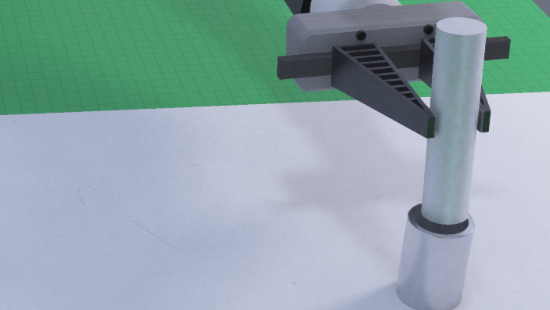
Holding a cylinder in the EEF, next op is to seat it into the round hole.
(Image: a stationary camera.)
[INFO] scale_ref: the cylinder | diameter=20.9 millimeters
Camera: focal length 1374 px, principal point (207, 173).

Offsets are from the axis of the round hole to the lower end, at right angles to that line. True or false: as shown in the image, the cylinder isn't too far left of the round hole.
True

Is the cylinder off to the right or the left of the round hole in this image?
The right

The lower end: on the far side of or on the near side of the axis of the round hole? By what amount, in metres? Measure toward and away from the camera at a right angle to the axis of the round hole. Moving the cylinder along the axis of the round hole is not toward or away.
0.0039 m to the far side

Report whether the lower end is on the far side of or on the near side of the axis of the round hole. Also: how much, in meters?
0.0039 m to the far side

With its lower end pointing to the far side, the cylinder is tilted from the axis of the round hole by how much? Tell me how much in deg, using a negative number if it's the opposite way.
-3

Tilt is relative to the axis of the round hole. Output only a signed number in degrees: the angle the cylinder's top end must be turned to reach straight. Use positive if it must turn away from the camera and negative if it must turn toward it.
-3

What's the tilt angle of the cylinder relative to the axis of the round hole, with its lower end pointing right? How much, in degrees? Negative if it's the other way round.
4

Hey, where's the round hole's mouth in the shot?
(441, 219)

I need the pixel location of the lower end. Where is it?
(444, 213)

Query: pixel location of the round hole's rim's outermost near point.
(438, 233)

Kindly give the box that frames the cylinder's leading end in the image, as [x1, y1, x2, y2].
[421, 202, 468, 224]

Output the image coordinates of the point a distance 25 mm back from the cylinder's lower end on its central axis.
(449, 163)

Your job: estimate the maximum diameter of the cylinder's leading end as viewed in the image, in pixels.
47

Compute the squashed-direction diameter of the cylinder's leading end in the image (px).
22

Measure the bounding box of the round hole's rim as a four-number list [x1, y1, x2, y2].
[413, 204, 468, 234]

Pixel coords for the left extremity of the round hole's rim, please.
(413, 214)

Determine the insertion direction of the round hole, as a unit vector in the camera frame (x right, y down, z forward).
[-0.06, 0.85, 0.52]

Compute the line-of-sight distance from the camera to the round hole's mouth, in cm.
62.2 cm

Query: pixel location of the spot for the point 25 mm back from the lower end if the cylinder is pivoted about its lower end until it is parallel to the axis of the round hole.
(452, 165)

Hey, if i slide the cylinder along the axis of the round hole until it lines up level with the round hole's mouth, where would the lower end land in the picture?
(444, 215)
